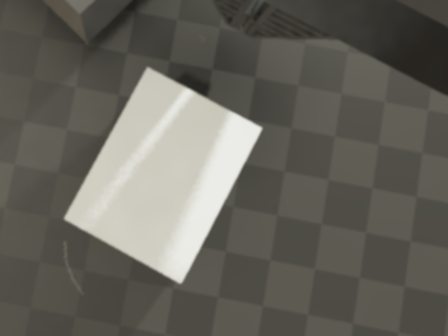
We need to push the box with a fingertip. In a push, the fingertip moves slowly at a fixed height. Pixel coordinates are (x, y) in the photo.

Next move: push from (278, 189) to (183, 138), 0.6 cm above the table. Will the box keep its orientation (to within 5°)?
No
